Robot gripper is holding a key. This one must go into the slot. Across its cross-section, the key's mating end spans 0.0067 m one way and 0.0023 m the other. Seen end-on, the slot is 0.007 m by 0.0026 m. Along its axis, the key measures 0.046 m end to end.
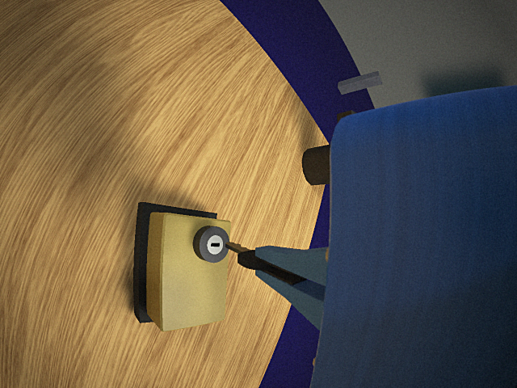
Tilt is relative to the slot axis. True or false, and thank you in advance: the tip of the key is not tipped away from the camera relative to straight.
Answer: False
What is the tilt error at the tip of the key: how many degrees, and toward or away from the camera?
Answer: 11° away from the camera
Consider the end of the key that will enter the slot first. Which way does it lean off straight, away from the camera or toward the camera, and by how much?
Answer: Away from the camera, 11°
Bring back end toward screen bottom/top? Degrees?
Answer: Toward screen top, 7°
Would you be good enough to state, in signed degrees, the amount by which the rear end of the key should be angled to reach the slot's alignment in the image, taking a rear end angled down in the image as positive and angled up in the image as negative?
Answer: -7°
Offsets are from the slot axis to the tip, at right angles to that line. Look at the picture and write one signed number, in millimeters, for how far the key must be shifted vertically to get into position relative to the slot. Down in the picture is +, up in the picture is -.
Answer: +2.3 mm
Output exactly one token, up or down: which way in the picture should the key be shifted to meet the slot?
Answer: down
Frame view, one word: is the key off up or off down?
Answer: up
